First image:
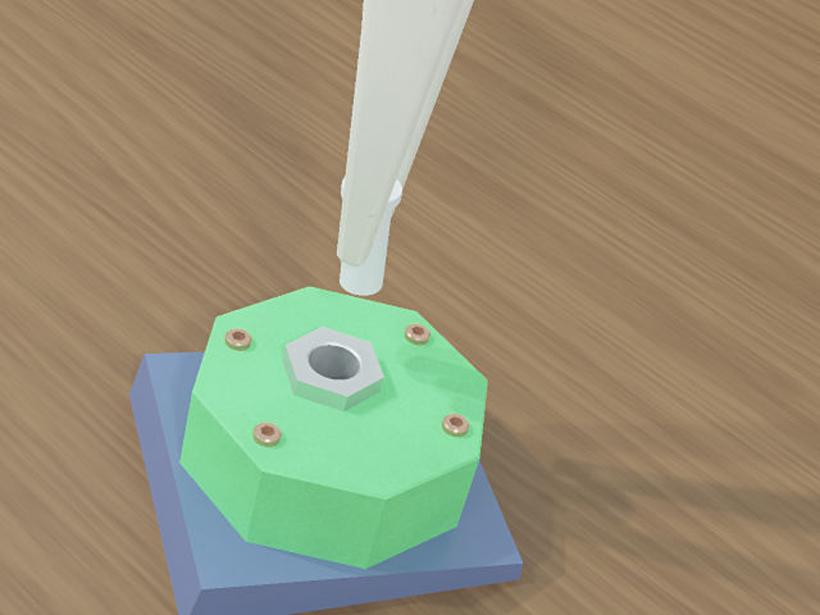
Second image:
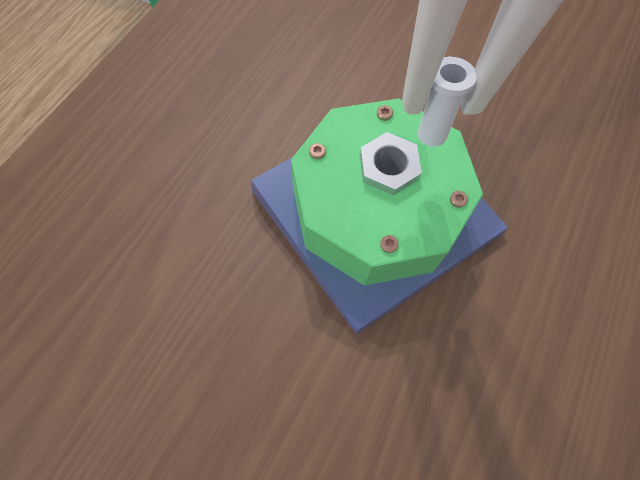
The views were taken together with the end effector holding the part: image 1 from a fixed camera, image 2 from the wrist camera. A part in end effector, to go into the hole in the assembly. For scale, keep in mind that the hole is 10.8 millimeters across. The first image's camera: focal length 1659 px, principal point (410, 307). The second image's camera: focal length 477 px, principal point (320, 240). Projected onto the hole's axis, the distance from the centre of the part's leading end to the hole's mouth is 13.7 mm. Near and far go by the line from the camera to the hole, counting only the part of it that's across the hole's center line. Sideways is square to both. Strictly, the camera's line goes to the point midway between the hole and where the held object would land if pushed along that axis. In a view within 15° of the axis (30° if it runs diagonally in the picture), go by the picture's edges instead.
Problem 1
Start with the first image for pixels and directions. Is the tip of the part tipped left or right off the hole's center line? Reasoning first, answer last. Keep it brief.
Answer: Tip at (361, 282)
10 mm back along its center line: (365, 242)
If it were straight, that would be at (370, 244)
The difference has a component of 5.2 px left
At about 4.97 px/mm, that's 5.2 / 4.97 = 1.0 mm
Its rear end leans asin(1.0 / 10) = 6° that way, so its tip points right
Answer: Right
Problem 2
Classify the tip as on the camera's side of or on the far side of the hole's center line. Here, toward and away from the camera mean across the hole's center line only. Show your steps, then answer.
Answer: The first image: tip at (361, 282), hole at (334, 360)
The second image: tip at (432, 134), hole at (391, 160)
Let g be the gap along the axis, d the offset away from the first image's camera, and s the offset to the right in the first image
s ≈ 1.4 mm
In the first image it looks 16.9 mm out along the axis: 0.76 g + 0.65 d = 16.9
In the second image it looks 9.5 mm across the axis (right is positive): 0.88 d + 0.48 s = 9.5
Solving: g = 13.7 mm, d = 10.0 mm
Answer: Far side
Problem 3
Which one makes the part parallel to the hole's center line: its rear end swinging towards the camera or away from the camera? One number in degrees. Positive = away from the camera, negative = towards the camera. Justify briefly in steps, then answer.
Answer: If it were straight, the part would be seen about 52° from end-on
It's seen about 53° from end-on
Its rear end leans 53 - 52 = 1° away from the camera, so its tip points towards the camera
Answer: -1
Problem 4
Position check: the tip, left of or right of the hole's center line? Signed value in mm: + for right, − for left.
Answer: 1.4
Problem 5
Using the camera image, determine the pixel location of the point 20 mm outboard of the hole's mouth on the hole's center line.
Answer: (353, 286)
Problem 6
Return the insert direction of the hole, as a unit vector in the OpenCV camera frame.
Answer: [-0.21, 0.76, 0.62]
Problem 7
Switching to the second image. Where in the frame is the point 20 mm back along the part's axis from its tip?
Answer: (449, 84)
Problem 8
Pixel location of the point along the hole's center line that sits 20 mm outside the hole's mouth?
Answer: (402, 123)
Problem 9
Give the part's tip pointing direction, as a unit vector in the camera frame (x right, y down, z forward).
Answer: [-0.02, 0.46, 0.89]
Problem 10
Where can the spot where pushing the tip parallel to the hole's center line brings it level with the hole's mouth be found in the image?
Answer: (422, 159)
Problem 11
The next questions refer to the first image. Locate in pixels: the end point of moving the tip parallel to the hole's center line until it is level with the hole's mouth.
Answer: (348, 332)
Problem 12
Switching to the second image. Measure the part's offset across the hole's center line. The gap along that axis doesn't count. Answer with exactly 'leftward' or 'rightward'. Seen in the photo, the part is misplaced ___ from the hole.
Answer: rightward
